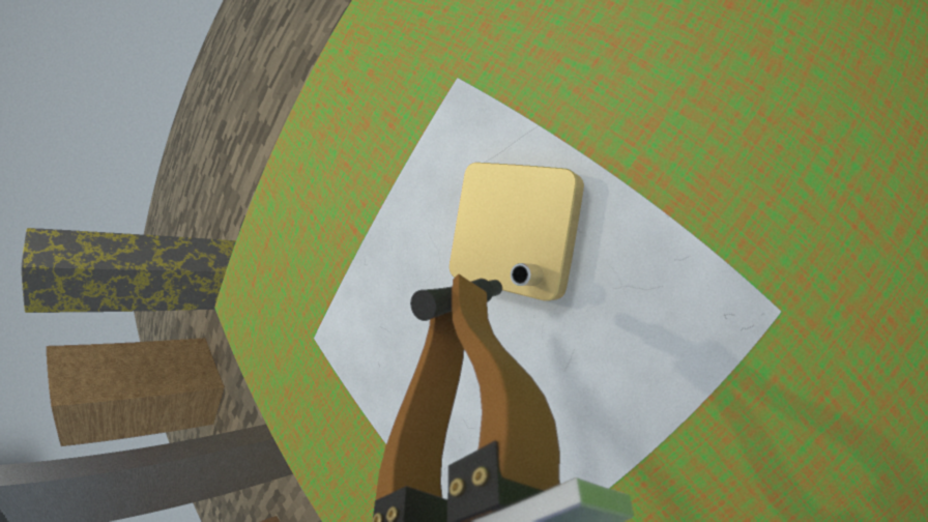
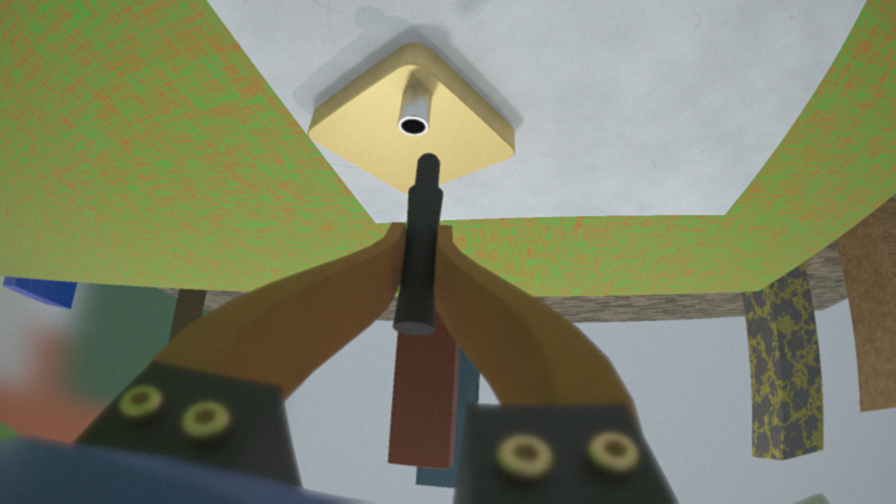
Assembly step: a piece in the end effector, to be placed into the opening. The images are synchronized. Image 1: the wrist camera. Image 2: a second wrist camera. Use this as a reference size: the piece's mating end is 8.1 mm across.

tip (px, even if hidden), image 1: (496, 287)
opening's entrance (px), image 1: (519, 274)
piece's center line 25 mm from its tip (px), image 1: (471, 293)
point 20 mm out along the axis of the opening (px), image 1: (500, 274)
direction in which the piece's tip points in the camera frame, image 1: [0.52, -0.07, 0.85]
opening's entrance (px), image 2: (413, 126)
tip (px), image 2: (429, 158)
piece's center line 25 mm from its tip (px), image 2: (423, 218)
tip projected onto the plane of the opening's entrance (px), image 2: (432, 123)
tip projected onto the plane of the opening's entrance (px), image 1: (512, 286)
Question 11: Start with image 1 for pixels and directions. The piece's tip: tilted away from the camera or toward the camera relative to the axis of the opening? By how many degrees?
4° away
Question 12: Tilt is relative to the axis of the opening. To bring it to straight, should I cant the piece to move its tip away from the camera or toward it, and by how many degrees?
Tip toward the camera, 4°
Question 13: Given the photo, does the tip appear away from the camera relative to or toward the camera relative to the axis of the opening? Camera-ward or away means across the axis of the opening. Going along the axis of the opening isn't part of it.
away
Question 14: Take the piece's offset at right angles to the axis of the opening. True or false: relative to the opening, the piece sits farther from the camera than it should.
True
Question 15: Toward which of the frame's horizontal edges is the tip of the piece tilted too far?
Toward the top edge
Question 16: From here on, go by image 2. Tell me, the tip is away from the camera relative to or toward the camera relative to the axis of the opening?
toward
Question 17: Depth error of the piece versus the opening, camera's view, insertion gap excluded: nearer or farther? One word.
nearer
